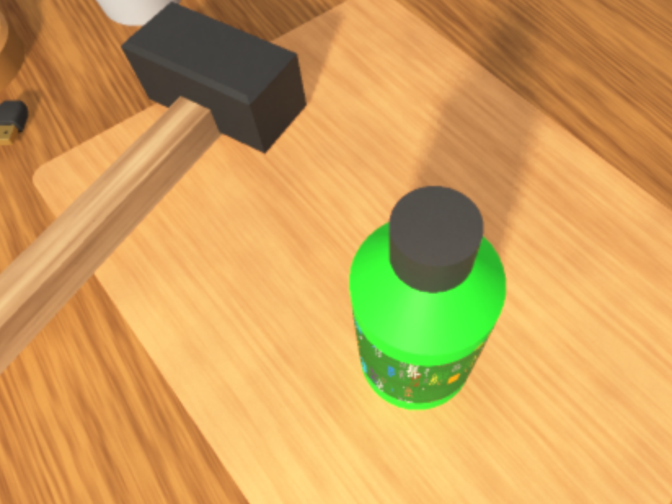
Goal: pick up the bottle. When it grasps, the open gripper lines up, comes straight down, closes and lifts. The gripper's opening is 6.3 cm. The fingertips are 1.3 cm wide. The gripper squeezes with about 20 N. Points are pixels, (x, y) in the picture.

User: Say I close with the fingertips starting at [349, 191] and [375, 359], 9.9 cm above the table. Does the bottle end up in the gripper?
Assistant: No.
